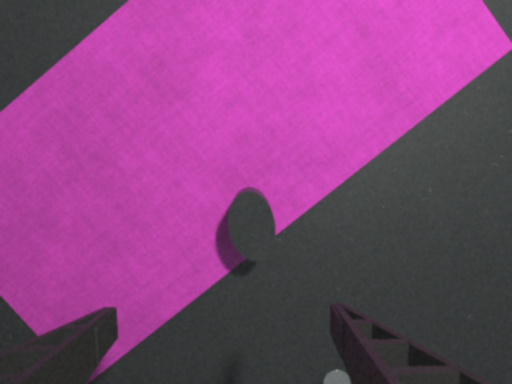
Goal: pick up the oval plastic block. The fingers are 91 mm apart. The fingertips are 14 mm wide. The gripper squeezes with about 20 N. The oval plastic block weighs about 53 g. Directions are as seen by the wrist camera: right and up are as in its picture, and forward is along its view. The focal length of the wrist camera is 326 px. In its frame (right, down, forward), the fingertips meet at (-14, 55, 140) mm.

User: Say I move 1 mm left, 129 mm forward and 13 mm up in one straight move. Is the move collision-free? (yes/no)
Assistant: yes
